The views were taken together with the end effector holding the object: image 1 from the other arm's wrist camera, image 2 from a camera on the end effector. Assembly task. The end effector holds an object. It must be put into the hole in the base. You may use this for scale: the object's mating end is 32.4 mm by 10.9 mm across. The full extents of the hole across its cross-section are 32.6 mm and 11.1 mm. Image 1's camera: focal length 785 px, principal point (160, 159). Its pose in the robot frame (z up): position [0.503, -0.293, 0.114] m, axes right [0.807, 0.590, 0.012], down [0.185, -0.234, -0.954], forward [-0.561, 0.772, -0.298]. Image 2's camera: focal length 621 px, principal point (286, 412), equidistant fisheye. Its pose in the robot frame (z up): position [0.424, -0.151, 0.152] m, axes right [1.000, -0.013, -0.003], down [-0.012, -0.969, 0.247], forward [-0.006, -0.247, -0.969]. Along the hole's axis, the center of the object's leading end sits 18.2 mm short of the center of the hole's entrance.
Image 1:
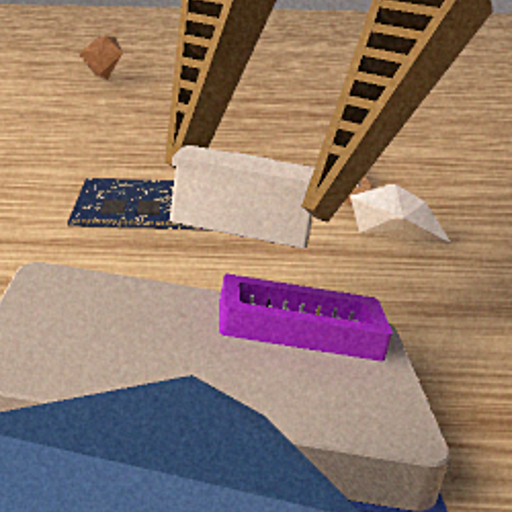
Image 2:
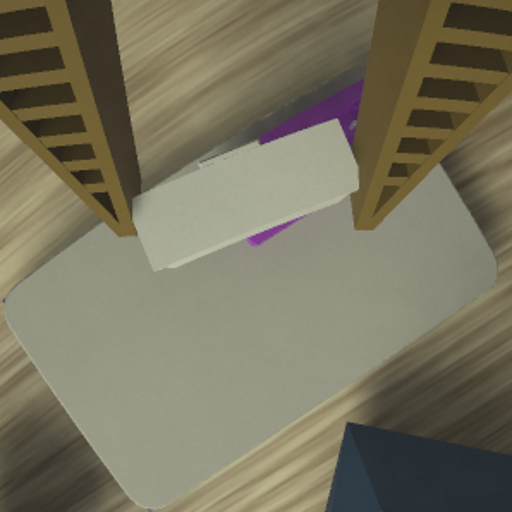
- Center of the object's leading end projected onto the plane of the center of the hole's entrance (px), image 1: (227, 295)
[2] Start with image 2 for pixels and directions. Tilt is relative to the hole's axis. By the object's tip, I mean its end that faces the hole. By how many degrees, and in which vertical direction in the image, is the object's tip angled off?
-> 2° up
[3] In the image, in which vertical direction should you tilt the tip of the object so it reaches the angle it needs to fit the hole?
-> Down
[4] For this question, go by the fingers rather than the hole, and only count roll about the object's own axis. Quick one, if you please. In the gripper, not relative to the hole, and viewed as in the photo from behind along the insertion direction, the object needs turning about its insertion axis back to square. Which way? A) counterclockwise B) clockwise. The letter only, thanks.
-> B
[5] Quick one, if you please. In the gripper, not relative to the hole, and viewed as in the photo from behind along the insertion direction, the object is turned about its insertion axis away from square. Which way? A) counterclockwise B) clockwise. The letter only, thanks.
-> A
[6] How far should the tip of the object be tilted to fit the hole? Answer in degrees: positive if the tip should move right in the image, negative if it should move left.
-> -2°
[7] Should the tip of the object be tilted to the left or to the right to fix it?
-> The tip should be tilted to the left.
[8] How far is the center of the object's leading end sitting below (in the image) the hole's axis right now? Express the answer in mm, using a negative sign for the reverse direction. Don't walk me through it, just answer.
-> 13.3
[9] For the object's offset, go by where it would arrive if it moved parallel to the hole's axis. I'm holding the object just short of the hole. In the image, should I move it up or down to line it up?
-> up
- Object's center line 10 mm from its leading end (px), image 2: (245, 197)
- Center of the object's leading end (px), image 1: (240, 227)
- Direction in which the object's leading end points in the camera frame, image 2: [-0.08, -0.20, 0.98]
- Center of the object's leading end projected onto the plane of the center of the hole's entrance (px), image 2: (241, 219)
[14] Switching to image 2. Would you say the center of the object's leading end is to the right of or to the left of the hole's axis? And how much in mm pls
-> Left, 14.5 mm
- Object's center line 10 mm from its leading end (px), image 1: (245, 188)
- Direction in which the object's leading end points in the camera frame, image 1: [-0.10, 0.95, 0.31]
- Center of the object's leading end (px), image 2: (244, 205)
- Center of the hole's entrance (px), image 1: (304, 302)
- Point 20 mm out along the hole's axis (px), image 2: (329, 131)
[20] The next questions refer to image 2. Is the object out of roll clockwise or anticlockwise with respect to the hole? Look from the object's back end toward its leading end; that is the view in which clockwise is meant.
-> Clockwise
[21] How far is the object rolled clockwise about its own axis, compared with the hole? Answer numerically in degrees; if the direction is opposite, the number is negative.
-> 11
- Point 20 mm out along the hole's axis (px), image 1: (321, 228)
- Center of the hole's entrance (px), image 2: (312, 157)
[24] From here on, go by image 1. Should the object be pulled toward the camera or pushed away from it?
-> pushed
